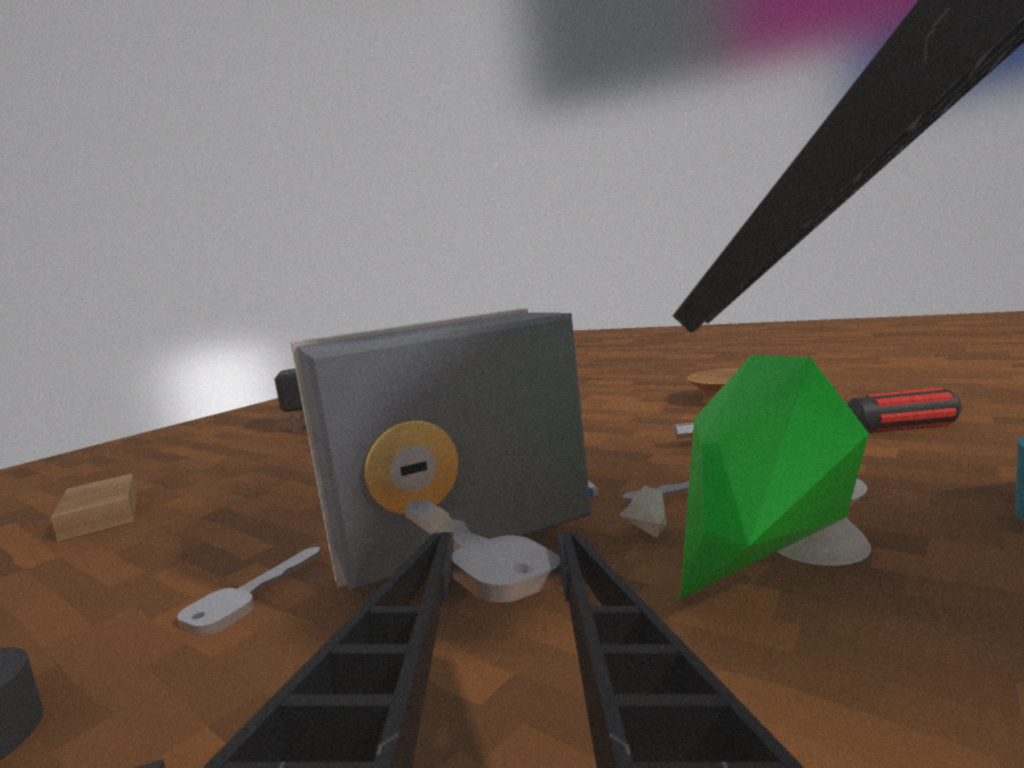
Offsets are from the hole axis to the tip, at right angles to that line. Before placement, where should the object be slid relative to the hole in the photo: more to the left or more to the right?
It should be slid more to the right.
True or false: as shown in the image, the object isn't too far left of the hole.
False
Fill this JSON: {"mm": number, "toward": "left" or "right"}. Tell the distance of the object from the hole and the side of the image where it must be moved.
{"mm": 3.2, "toward": "right"}
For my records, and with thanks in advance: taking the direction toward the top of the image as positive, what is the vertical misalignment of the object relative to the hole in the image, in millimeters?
-6.6 mm
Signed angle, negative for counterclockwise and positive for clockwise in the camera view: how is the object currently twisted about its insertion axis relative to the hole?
7°
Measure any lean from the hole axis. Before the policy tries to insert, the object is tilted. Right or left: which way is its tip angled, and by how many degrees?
Left, 11 degrees
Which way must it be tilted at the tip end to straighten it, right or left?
right
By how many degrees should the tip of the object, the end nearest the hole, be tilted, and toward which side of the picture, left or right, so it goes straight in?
11° to the right
